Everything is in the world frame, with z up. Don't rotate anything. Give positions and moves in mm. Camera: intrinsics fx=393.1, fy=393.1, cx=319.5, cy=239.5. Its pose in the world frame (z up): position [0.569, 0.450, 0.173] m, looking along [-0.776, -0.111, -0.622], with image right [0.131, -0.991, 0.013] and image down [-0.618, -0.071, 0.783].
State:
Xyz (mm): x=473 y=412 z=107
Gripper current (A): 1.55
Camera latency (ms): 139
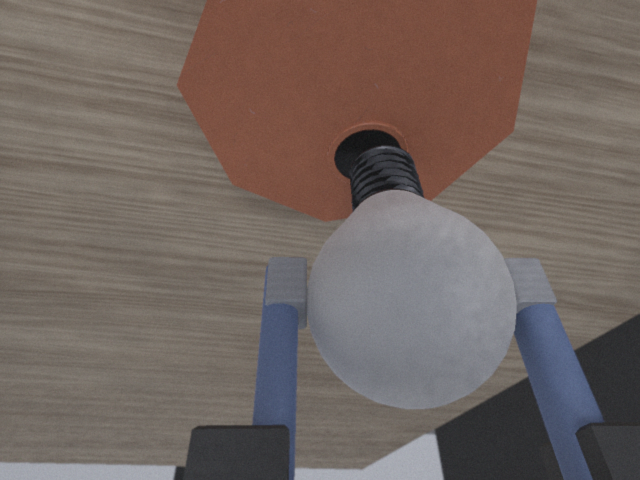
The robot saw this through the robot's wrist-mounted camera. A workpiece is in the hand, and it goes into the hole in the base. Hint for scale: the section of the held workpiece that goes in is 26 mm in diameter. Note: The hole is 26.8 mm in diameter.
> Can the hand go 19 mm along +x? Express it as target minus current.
x=19 y=0 z=0
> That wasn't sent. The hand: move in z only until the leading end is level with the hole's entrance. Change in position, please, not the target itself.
x=0 y=0 z=-7
